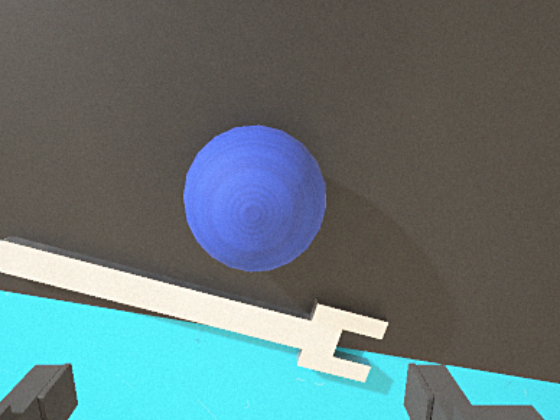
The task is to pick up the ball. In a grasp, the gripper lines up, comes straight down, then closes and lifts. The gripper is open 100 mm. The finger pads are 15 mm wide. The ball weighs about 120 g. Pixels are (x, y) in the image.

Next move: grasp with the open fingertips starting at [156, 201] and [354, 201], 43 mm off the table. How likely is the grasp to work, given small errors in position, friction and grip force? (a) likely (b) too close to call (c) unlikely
a
